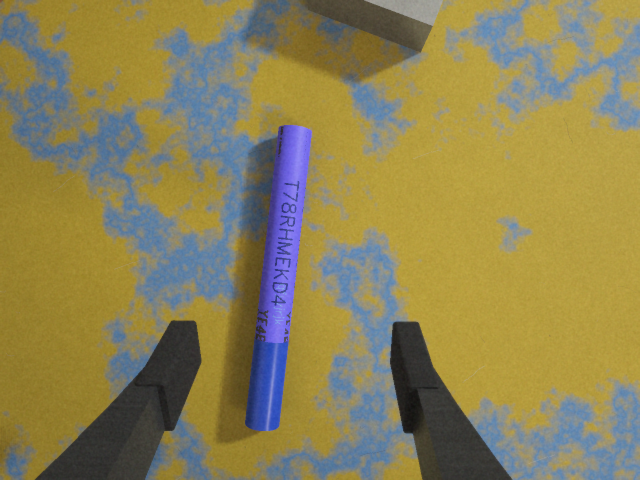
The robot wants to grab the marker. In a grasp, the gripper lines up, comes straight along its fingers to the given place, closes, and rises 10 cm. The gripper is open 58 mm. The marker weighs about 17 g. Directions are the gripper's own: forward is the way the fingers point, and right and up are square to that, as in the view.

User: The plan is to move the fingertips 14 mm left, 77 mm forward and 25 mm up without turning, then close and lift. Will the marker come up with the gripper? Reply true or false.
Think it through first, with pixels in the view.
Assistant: Open fingertips: [208, 188] and [339, 188]
Their height above the table: 24 mm
Way in: clear.
Between the pads: nothing. They close 6 mm short of it.
Answer: false

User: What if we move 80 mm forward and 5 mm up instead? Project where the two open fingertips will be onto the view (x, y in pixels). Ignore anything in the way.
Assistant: [244, 228] and [369, 229]

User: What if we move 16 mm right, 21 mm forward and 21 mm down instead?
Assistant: [264, 354] and [424, 355]

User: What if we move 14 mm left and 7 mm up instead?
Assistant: [151, 322] and [346, 324]
